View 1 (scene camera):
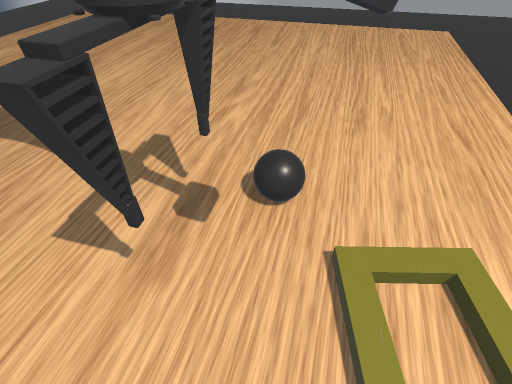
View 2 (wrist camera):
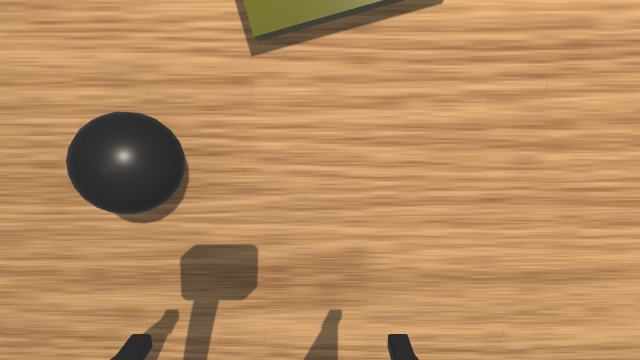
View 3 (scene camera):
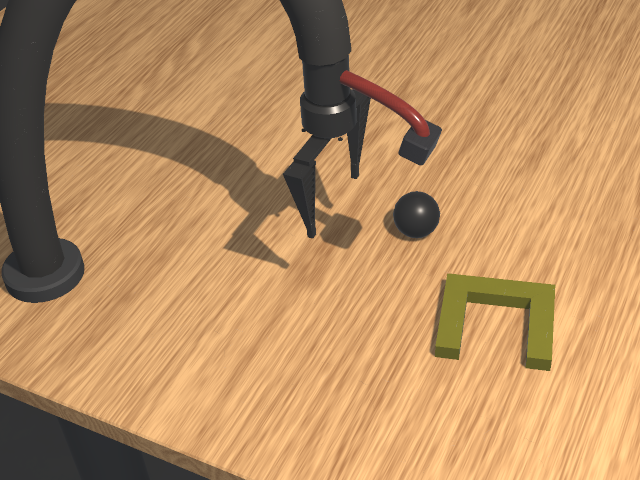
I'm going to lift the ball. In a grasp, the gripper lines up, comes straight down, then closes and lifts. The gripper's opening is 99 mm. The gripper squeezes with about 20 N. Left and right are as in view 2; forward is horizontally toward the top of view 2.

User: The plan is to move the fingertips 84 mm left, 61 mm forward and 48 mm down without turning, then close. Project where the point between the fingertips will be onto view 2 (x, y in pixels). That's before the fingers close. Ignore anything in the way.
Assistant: (114, 171)

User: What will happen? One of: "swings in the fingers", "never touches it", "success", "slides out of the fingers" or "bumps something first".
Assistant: success
